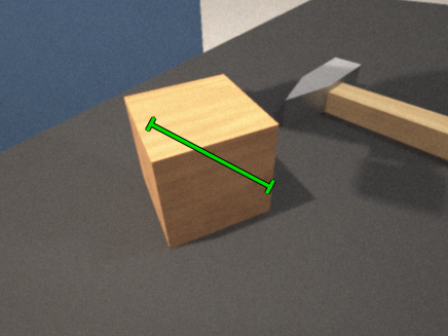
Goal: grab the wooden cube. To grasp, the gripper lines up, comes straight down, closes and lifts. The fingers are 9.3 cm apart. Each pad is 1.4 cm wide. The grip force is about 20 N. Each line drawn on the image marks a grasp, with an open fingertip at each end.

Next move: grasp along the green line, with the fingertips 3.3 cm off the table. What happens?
It's held firmly, and lifts cleanly.
